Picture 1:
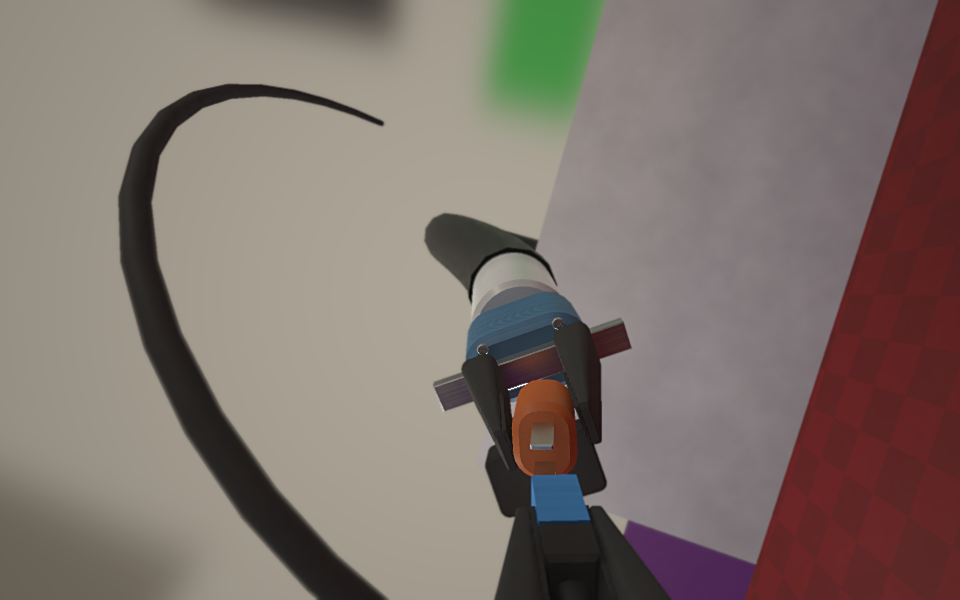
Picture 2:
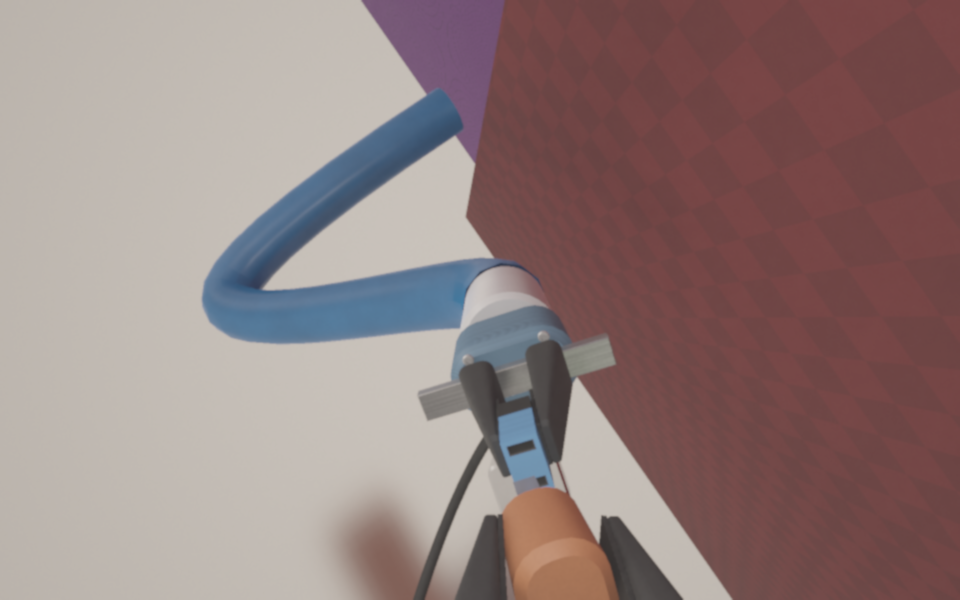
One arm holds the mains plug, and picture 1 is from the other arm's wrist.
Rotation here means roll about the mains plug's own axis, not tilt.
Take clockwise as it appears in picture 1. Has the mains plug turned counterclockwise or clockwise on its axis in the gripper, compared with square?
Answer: Clockwise
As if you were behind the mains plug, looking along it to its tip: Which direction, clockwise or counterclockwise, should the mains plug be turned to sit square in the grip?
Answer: Clockwise
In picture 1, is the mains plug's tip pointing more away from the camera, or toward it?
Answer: Toward
